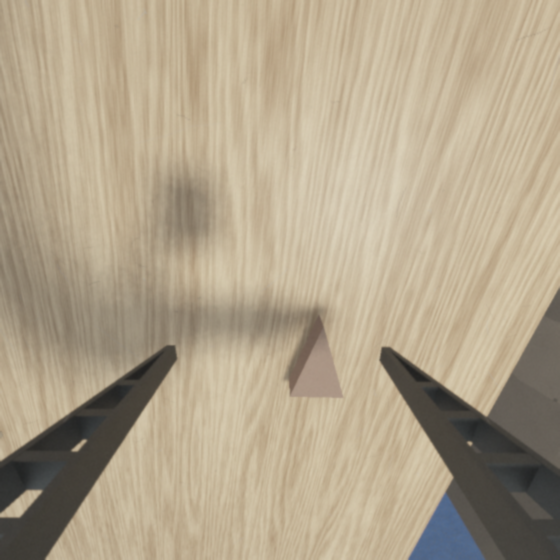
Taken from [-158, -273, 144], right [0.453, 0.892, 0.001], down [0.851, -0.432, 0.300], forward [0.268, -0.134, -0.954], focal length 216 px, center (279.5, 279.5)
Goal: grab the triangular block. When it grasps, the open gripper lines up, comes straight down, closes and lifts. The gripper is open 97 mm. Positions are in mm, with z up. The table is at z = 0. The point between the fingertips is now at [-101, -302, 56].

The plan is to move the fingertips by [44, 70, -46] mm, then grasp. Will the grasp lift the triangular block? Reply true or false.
false

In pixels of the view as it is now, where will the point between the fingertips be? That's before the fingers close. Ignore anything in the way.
[398, 320]

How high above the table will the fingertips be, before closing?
10 mm

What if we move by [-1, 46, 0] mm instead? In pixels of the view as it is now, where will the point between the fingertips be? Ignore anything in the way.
[367, 310]

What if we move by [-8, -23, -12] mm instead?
[233, 344]

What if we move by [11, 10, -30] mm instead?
[301, 330]

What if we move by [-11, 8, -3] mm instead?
[282, 324]
